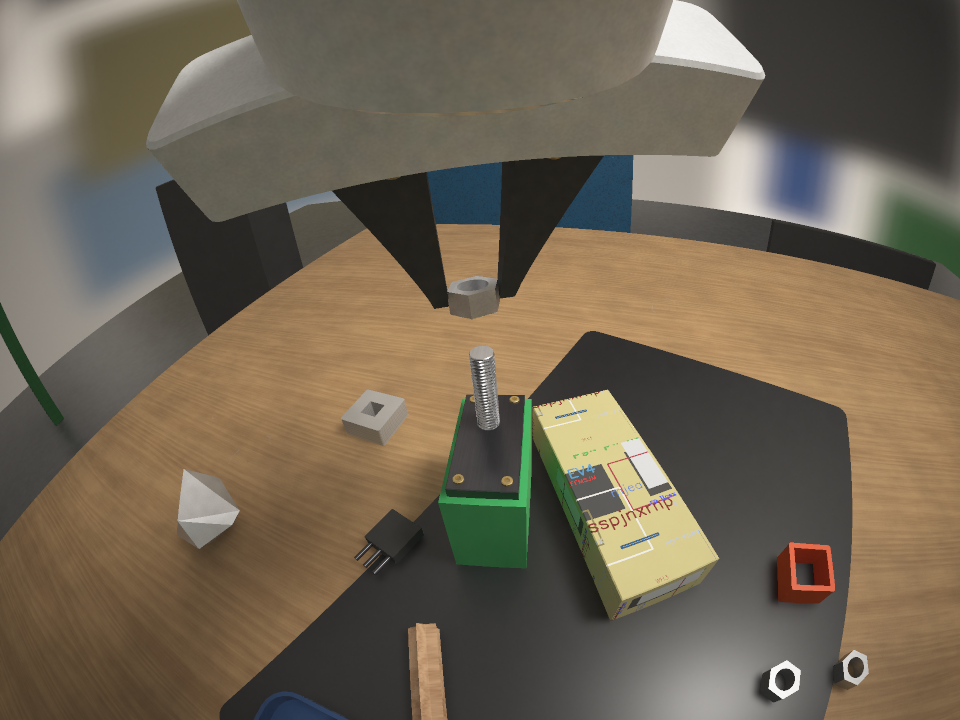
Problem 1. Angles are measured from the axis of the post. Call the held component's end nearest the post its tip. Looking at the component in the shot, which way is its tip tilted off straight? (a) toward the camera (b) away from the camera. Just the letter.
a
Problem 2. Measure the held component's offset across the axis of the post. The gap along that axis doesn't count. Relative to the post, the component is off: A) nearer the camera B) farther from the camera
A
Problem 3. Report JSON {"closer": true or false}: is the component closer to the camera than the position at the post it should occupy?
{"closer": true}
